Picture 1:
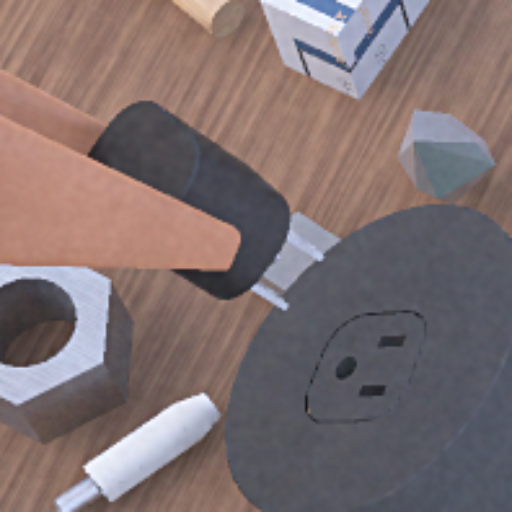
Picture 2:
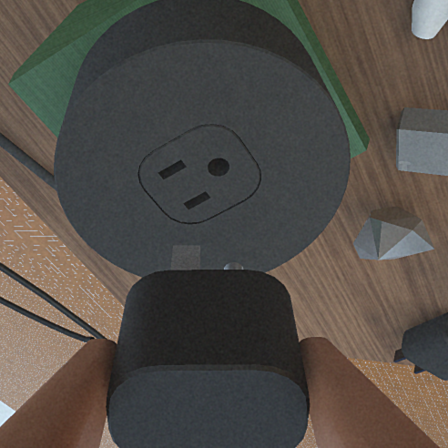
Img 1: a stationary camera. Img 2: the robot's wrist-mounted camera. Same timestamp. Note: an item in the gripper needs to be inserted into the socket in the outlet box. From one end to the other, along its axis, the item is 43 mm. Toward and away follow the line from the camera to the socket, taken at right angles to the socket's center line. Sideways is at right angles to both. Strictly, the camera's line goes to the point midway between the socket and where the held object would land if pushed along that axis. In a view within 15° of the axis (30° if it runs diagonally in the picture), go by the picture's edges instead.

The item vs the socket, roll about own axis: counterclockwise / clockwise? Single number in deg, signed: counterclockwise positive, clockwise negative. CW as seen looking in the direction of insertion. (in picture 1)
-32
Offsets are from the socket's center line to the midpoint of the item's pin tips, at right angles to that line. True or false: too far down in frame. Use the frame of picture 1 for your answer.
False
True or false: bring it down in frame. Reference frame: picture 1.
True
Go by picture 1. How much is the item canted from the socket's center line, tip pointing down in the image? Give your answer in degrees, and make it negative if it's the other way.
-7
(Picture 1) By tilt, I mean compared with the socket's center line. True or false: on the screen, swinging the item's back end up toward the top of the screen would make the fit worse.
False
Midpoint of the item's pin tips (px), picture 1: (287, 267)
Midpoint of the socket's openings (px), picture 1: (365, 366)
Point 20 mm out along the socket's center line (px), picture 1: (305, 316)
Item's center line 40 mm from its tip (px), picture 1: (146, 176)
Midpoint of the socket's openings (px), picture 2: (200, 177)
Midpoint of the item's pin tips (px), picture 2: (208, 269)
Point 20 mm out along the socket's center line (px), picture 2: (204, 222)
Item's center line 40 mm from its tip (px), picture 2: (208, 407)
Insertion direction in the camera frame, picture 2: [-0.08, -0.58, 0.81]
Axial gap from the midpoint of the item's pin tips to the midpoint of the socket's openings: 31.0 mm
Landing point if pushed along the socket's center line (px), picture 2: (202, 192)
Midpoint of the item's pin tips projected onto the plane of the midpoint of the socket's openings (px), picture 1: (380, 347)
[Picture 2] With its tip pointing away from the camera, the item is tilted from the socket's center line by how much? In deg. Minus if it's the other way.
7
